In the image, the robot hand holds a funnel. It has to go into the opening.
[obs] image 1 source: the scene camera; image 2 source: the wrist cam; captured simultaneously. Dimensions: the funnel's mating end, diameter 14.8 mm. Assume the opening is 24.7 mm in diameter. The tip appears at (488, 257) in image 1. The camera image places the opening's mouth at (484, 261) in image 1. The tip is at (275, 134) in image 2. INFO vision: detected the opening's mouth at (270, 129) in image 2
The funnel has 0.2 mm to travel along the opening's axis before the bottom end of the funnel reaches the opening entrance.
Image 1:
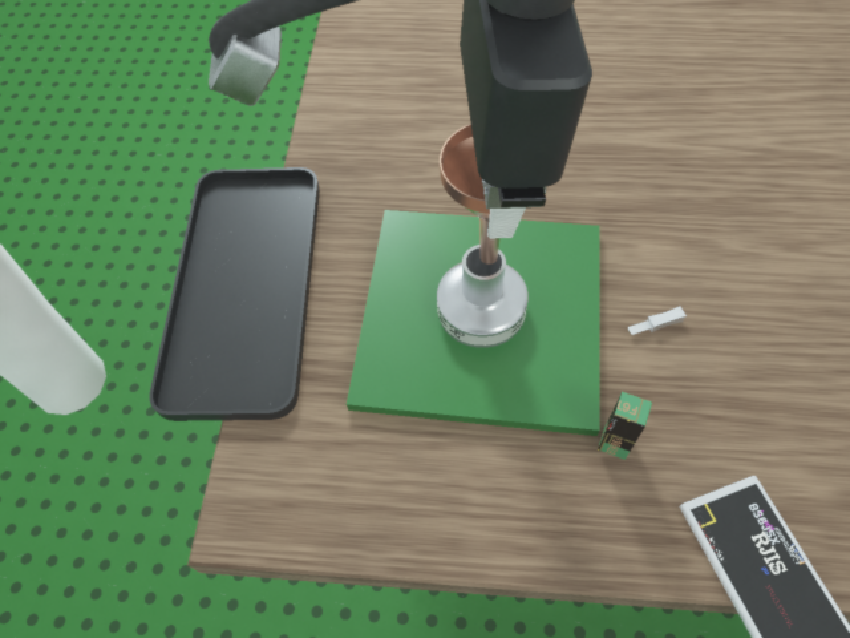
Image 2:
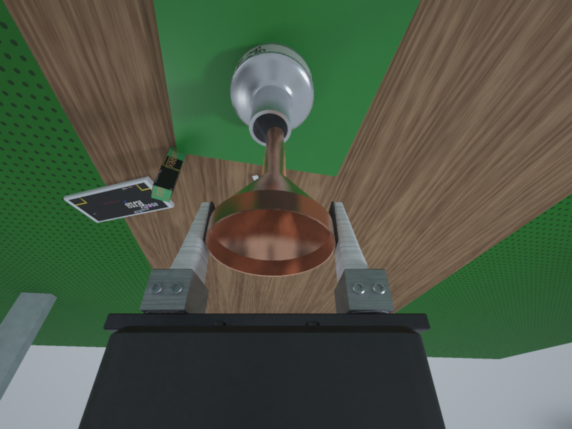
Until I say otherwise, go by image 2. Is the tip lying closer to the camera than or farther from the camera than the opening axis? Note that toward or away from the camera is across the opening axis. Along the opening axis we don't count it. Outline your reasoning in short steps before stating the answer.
Image 2: tip at (275, 134), opening at (270, 129)
Image 1: tip at (488, 257), opening at (484, 261)
Let g be the gap along the axis, d the offset away from image 2's camera, and s the offset to the right in image 2
s ≈ 3.8 mm
In image 2 it looks 2.9 mm out along the axis: 0.56 g + 0.83 d - 0.01 s = 2.9
In image 1 it looks 3.1 mm across the axis (right is positive): 1.0 d - 0.07 s = 3.1
Solving: g = 0.3 mm, d = 3.4 mm
=> Farther
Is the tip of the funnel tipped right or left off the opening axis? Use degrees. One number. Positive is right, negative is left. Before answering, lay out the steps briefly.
Tip at (275, 134)
50 mm back along its center line: (273, 184)
If it were straight, that would be at (273, 184)
The difference has a component of 0.1 px right
At about 1.7 px/mm, that's 0.1 / 1.7 = 0.1 mm
Its back end leans asin(0.1 / 50) = 0° that way
=> 0
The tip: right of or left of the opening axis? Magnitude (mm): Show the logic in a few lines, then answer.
Tip at (275, 134), opening at (270, 129)
Gap along the axis ≈ 0.2 mm
Pushed straight in, it lands at (275, 134)
Its miss has a component of 5.5 px right
Scale that way ≈ 1.43 px/mm
Offset = 5.5 / 1.43 = 3.8 mm
=> 3.8 mm right
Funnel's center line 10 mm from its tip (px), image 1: (489, 248)
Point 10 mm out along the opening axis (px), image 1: (484, 253)
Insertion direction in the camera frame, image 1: [0.04, 0.51, 0.86]
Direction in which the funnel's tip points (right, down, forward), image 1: [0.04, 0.51, 0.86]
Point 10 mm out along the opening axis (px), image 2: (269, 138)
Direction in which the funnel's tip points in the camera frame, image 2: [0.00, -0.79, 0.62]
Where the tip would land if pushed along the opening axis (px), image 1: (488, 257)
